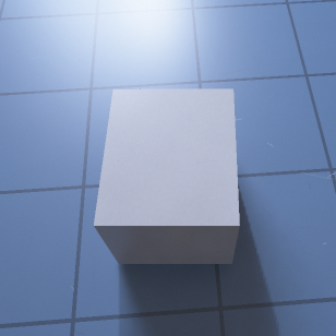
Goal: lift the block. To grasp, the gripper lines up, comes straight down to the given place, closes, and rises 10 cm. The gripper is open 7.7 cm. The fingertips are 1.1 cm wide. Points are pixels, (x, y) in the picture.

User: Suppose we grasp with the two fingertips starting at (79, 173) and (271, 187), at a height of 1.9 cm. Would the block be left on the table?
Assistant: No.
